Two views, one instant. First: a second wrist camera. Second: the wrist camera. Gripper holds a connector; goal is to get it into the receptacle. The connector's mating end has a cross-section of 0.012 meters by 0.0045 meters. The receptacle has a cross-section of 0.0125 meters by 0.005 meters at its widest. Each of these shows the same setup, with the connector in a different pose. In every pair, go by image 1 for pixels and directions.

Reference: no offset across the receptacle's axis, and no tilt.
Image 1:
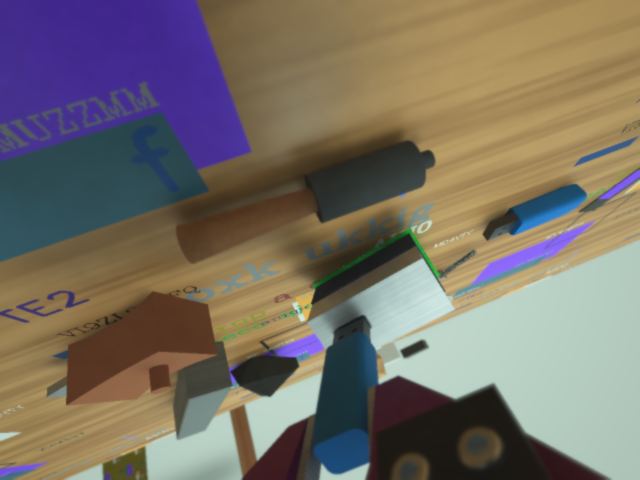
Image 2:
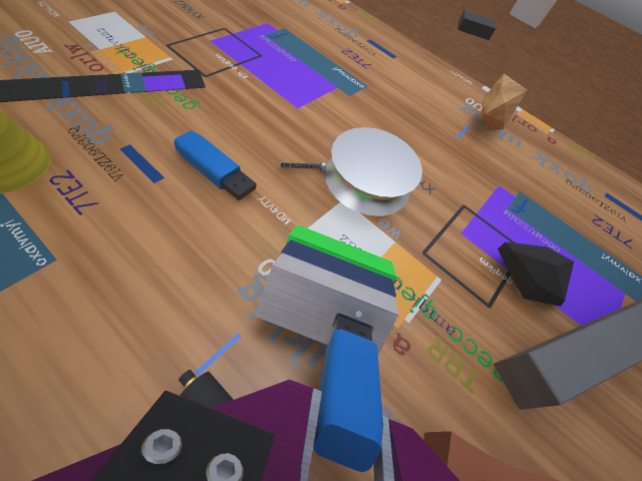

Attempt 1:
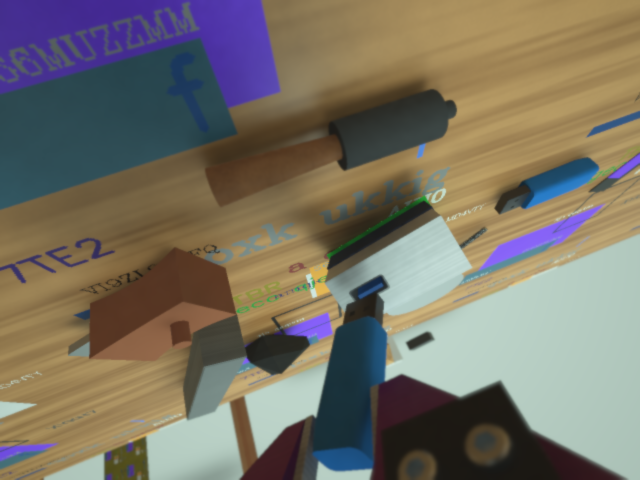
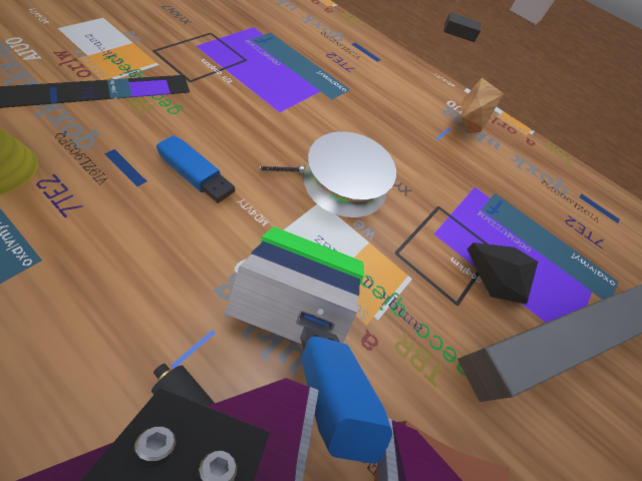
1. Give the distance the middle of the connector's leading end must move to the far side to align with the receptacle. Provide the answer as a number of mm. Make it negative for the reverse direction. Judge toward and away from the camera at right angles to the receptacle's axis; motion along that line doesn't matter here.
-1.3

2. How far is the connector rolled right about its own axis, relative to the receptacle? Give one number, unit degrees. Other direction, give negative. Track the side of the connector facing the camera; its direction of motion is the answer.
0

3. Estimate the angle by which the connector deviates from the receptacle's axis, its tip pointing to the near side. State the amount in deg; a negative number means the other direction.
+18

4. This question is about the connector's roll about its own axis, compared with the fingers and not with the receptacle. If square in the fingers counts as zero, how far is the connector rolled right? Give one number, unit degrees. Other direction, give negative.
-2
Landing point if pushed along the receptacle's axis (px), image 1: (364, 293)

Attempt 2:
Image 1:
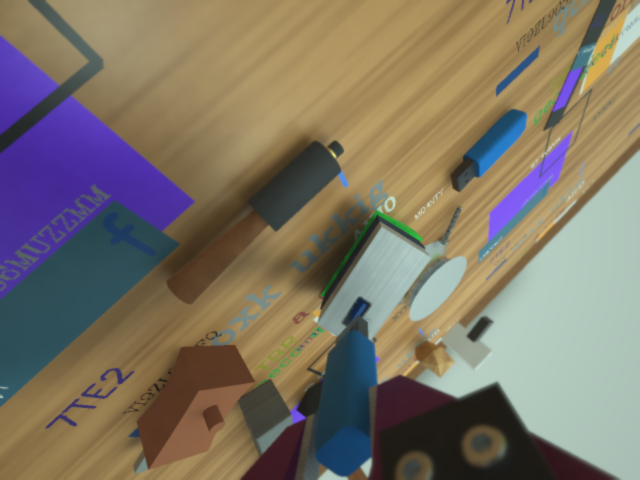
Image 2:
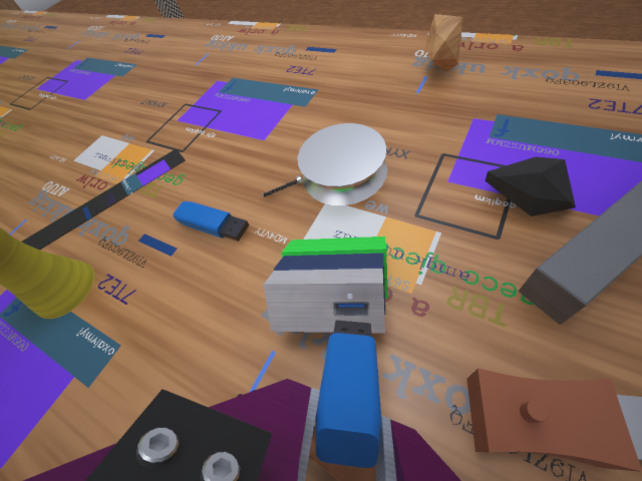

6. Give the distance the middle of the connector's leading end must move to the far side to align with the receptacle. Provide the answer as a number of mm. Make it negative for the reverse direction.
-0.9

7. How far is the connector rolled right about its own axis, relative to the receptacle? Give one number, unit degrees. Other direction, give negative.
+7

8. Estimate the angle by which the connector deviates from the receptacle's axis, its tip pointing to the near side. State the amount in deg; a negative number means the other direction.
+4

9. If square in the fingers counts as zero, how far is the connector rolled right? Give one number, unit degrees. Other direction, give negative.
-18
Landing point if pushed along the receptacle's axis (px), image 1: (352, 315)

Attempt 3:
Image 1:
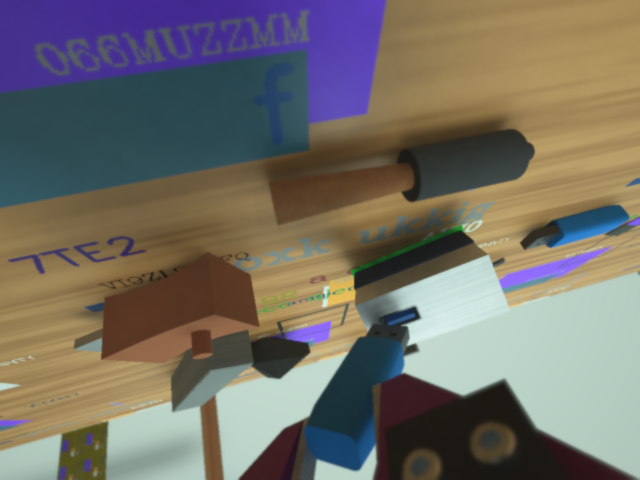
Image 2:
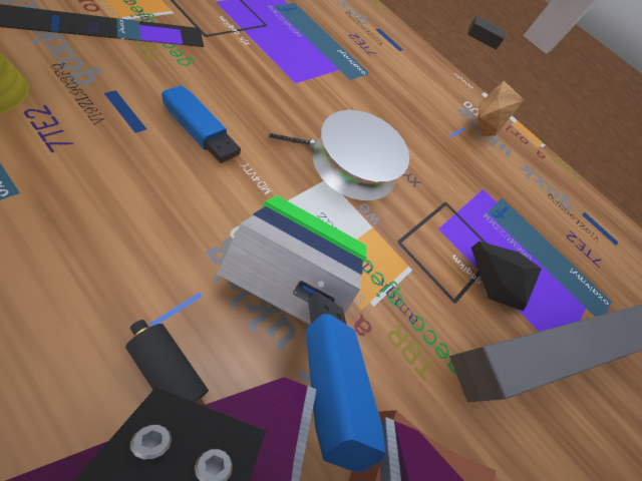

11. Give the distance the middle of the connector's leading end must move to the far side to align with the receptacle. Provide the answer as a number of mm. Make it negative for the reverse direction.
-2.1

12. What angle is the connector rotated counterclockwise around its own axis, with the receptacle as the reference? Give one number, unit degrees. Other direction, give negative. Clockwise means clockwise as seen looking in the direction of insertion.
-15

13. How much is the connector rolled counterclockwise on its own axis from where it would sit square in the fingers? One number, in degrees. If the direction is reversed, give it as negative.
-24
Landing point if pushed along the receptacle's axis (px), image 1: (390, 325)

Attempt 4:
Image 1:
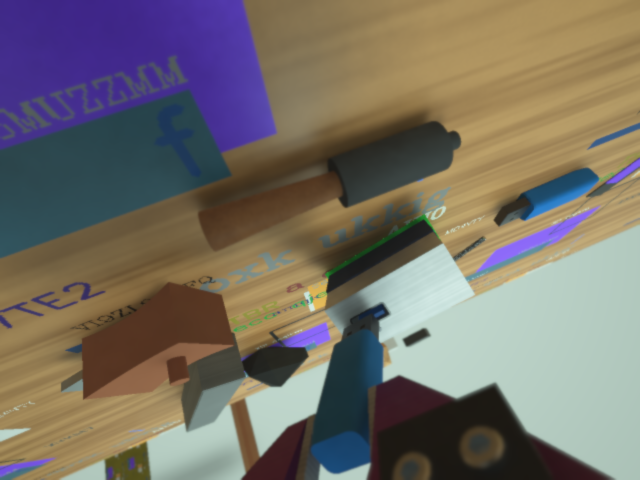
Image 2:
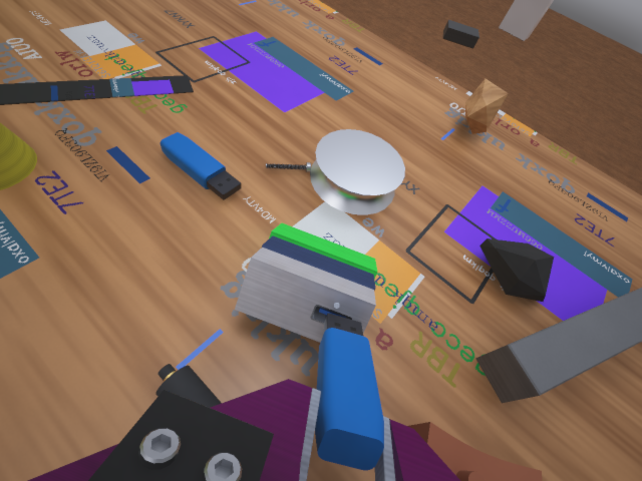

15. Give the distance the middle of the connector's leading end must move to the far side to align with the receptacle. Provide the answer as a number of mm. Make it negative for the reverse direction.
-2.4

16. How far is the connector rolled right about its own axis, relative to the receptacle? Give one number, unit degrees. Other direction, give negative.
-3

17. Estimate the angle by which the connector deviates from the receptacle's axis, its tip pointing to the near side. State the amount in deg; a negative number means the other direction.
+1

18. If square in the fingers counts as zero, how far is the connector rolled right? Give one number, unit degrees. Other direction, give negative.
-3
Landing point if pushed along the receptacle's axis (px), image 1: (361, 323)
